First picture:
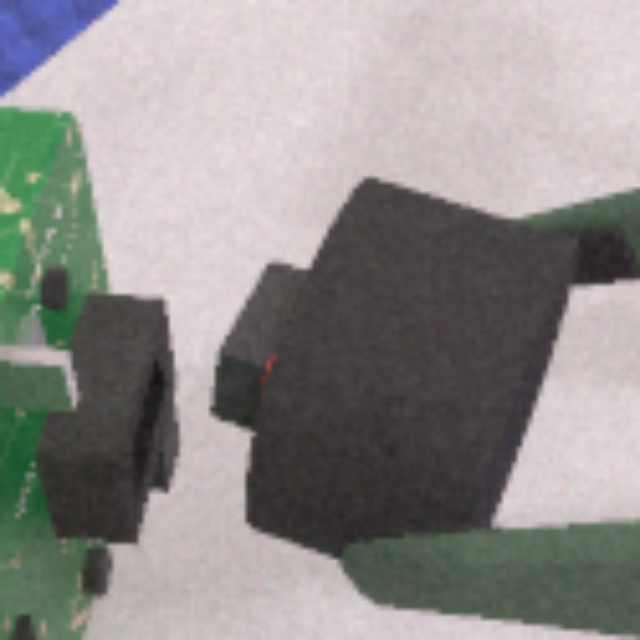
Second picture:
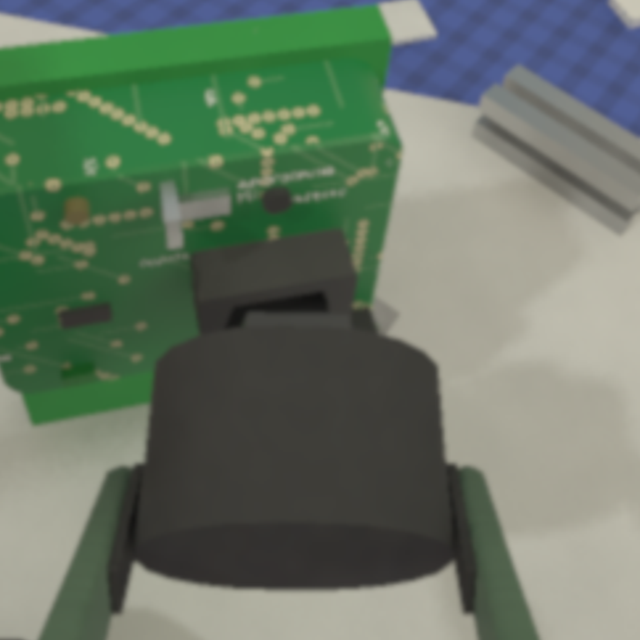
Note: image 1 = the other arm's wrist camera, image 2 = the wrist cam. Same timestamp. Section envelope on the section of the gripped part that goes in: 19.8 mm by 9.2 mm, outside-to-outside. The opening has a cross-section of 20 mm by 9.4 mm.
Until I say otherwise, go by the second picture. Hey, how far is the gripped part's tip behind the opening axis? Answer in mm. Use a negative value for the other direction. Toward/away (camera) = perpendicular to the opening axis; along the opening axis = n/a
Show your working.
The second picture: leading end at x=297, y=325, opening at x=278, y=313
The first picture: leading end at x=243, y=330, opening at x=150, y=420
Let g be the gap along the axis, d the offset away from the second picture's camera, and s the offset to the right in the second picture
s ≈ 2.5 mm
In the second picture it looks 2.5 mm out along the axis: 0.87 g + 0.49 d = 2.5
In the first picture it looks -11.2 mm across the axis (down is positive): 0.51 d - 0.86 s = -11.2
Solving: g = 12.9 mm, d = -17.7 mm
Final answer: -17.7
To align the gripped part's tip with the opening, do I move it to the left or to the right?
left
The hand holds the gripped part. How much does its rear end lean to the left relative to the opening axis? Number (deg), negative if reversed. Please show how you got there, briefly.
Leading end at x=297, y=325
30 mm back along its center line: x=294, y=534
If it were straight, that would be at x=347, y=522
The difference has a component of 54.9 px to the left
At about 7.52 px/mm, that's 54.9 / 7.52 = 7.3 mm
Its rear end leans asin(7.3 / 30) = 14° that way, so its leading end points to the right
Final answer: +14
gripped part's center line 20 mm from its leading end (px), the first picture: x=407, y=384
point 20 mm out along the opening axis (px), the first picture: x=309, y=433
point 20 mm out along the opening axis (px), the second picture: x=304, y=419
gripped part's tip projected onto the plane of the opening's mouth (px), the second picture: x=279, y=256
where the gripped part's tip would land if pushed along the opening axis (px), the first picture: x=132, y=322
